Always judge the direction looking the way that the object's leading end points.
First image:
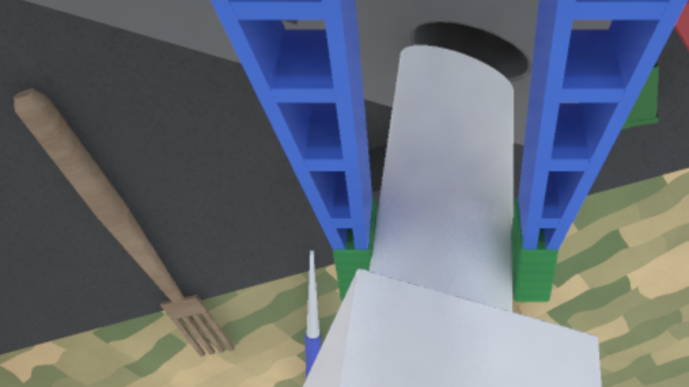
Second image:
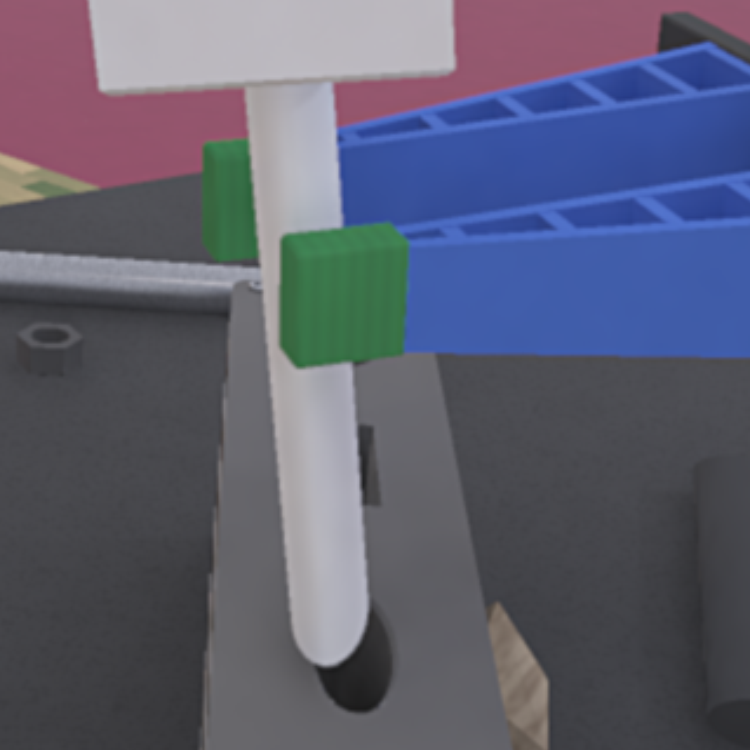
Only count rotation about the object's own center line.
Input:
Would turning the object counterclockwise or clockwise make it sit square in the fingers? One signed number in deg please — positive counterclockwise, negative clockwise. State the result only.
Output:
21

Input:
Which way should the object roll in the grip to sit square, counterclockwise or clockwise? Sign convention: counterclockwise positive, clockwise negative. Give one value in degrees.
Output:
21
